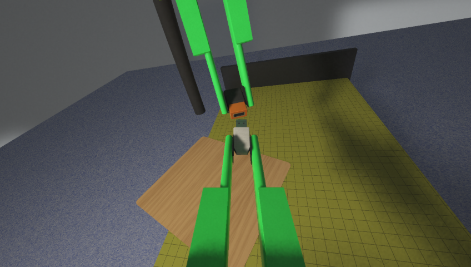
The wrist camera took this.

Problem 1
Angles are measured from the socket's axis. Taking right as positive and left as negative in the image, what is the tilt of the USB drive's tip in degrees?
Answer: 13°

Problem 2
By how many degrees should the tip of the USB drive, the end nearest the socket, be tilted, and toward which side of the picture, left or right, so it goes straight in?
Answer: 13° to the left

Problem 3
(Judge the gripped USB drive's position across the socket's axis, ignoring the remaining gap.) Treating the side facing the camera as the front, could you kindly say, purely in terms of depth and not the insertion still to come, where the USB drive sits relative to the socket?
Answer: In front of it
